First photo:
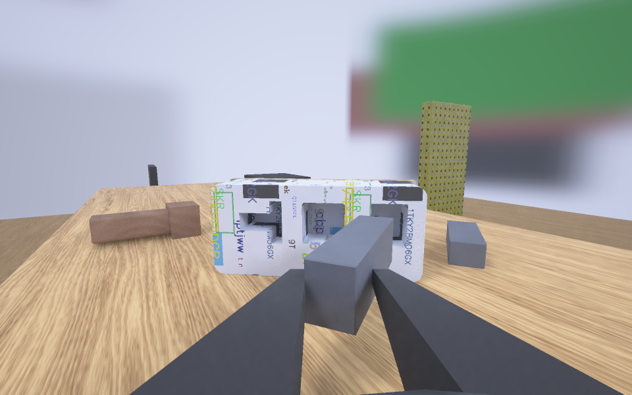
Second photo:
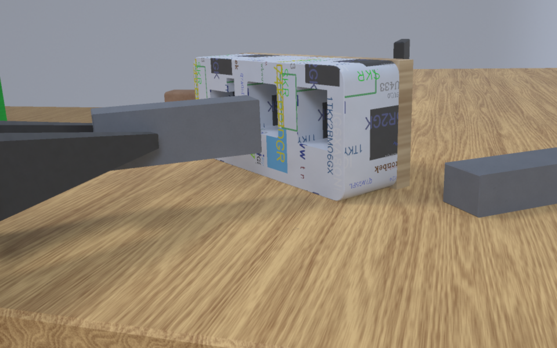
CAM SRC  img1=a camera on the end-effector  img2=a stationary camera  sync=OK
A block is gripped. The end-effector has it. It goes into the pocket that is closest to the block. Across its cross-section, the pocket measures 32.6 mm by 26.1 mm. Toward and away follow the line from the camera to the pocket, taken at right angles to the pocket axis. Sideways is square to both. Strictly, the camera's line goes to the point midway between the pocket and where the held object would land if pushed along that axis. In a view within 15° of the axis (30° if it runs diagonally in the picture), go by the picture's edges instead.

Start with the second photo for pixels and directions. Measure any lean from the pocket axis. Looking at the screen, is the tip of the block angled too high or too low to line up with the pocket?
Too low
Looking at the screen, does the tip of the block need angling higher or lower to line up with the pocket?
Higher
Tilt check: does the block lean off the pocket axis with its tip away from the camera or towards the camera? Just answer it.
towards
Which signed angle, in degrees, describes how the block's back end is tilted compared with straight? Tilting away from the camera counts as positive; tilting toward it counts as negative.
+17°
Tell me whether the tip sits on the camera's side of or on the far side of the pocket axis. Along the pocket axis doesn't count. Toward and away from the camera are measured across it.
far side
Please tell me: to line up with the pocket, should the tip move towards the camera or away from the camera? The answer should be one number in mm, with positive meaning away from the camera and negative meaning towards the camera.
-11.6
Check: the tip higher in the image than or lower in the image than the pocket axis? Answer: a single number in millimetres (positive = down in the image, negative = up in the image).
-2.0
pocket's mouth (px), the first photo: (388, 225)
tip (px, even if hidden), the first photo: (375, 237)
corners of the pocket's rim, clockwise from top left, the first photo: (371, 203), (408, 204), (406, 247), (370, 246)
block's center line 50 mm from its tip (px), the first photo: (353, 266)
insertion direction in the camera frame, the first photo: [0.11, -0.16, 0.98]
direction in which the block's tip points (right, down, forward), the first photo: [0.40, -0.16, 0.90]
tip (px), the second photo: (254, 123)
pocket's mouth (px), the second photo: (311, 118)
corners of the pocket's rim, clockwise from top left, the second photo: (296, 86), (327, 90), (327, 150), (298, 143)
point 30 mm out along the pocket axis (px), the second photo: (267, 125)
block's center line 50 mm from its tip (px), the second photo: (161, 132)
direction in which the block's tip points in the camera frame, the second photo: [0.94, -0.13, 0.31]
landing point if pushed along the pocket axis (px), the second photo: (298, 116)
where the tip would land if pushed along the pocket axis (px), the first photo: (372, 226)
